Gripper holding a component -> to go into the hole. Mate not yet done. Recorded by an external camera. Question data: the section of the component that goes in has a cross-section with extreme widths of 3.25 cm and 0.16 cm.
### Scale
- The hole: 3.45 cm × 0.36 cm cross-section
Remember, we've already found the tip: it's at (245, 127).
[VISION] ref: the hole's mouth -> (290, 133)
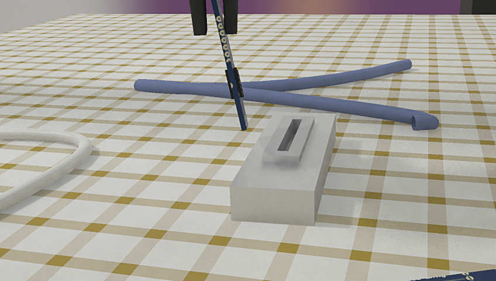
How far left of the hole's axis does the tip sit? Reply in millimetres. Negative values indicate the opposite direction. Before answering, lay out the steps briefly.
Tip at (245, 127), hole at (290, 133)
Gap along the axis ≈ 6.2 mm
Pushed straight in, it lands at (246, 145)
Its miss has a component of 44.7 px left
Scale that way ≈ 2.96 px/mm
Offset = 44.7 / 2.96 = 15.1 mm
Answer: 15.1
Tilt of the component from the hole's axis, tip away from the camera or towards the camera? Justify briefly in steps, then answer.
If it were straight, the component would be seen about 72° from end-on
It's seen about 88° from end-on
Its top leans 88 - 72 = 16° away from the camera, so its tip points towards the camera
Answer: Towards
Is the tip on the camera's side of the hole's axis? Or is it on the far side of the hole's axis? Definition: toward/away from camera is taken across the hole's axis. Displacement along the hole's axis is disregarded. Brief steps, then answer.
Tip at (245, 127), hole at (290, 133)
Gap along the axis ≈ 6.2 mm
Pushed straight in, it lands at (246, 145)
Its miss has a component of 10.7 px towards the camera
Scale that way ≈ 0.97 px/mm
Offset = 10.7 / 0.97 = 11.0 mm
Answer: Camera's side
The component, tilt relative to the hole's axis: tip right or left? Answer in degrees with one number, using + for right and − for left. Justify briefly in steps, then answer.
Tip at (245, 127)
30 mm back along its center line: (224, 37)
If it were straight, that would be at (242, 36)
The difference has a component of 19.2 px left
At about 3.15 px/mm, that's 19.2 / 3.15 = 6.1 mm
Its top leans asin(6.1 / 30) = 12° that way, so its tip points right
Answer: 12
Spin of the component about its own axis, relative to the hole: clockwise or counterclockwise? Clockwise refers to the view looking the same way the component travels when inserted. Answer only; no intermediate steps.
Counterclockwise
